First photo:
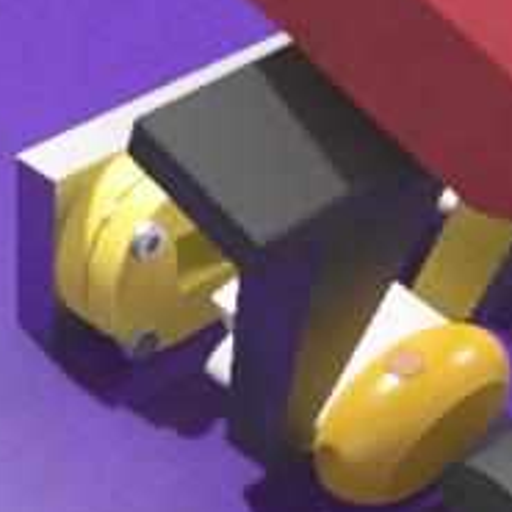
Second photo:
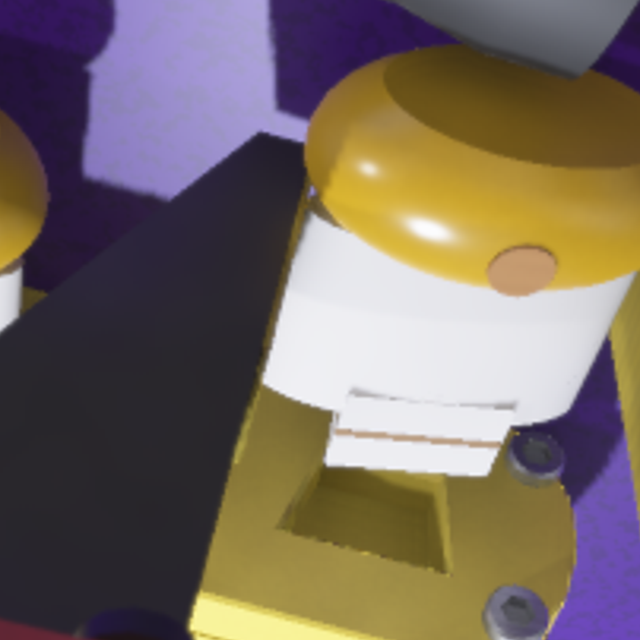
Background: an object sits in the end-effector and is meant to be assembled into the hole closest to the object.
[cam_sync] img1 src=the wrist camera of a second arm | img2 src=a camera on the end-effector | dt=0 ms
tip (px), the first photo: (251, 287)
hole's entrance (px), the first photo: (212, 248)
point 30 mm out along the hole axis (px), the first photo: (361, 343)
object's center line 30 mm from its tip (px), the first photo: (396, 401)
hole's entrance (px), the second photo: (374, 505)
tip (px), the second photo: (399, 431)
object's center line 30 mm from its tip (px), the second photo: (494, 195)
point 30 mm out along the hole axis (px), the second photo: (445, 297)
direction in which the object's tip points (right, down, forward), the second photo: [-0.28, 0.78, 0.56]
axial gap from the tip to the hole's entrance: 8.7 mm
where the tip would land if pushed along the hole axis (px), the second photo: (380, 486)
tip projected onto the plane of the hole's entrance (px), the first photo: (209, 261)

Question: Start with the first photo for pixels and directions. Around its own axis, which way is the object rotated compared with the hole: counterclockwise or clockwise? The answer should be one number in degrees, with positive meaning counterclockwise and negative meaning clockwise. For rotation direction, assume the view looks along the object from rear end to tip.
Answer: 15.5

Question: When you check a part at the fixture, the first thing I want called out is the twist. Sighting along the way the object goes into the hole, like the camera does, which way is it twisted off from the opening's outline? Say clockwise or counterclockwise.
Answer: counterclockwise

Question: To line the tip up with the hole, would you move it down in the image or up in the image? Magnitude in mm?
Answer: up, 1.8 mm

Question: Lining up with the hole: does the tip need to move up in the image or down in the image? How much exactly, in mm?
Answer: up, 1.8 mm

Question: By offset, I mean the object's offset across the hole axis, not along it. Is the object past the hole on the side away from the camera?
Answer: Yes

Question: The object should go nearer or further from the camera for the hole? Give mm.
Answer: Nearer, 1.4 mm.

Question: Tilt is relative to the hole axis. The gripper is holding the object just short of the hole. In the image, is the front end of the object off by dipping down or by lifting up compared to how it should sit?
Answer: up
